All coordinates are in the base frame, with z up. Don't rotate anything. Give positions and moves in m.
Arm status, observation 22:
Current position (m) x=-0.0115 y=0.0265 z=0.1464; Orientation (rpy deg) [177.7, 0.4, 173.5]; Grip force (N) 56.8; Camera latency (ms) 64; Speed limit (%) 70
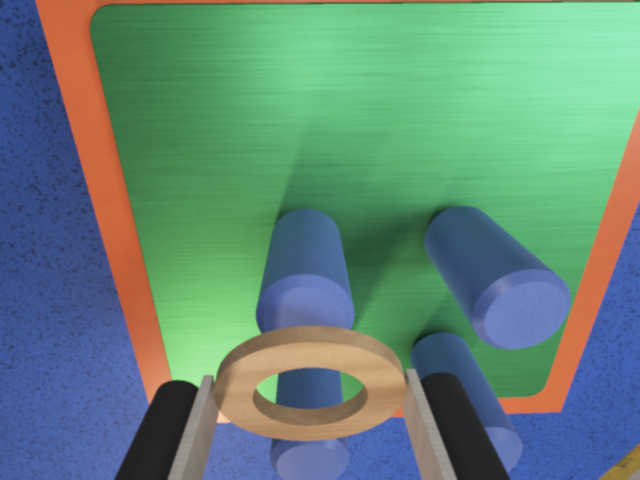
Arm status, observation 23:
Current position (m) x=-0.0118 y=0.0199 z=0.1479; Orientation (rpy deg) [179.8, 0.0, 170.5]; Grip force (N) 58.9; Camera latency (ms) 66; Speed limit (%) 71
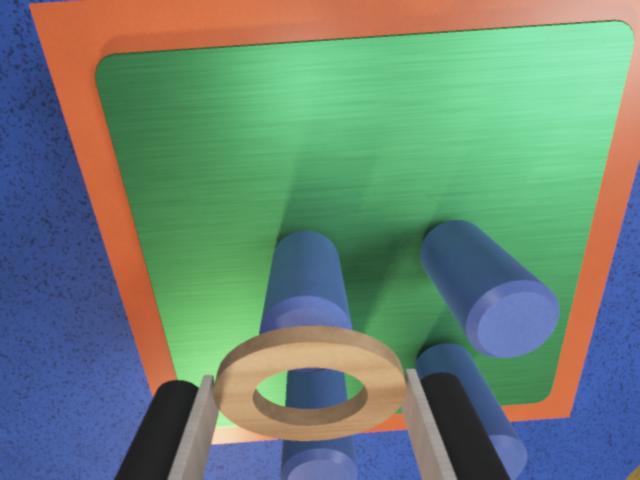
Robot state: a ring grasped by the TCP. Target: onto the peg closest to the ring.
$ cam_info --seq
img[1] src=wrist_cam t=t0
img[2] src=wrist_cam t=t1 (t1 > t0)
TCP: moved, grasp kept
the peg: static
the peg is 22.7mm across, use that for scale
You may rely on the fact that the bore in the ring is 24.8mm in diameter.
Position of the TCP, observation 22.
x=-0.0115 y=0.0265 z=0.1464
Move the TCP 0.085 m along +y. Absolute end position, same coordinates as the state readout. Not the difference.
x=-0.0118 y=0.1049 z=0.1479
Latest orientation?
[179.8, 0.0, 170.5]
